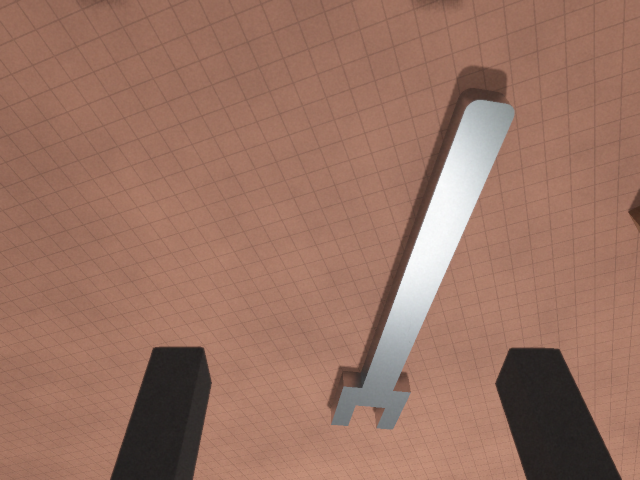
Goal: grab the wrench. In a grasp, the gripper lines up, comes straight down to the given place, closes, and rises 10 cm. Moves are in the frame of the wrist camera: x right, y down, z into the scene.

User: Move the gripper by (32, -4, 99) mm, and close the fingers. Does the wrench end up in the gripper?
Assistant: Yes
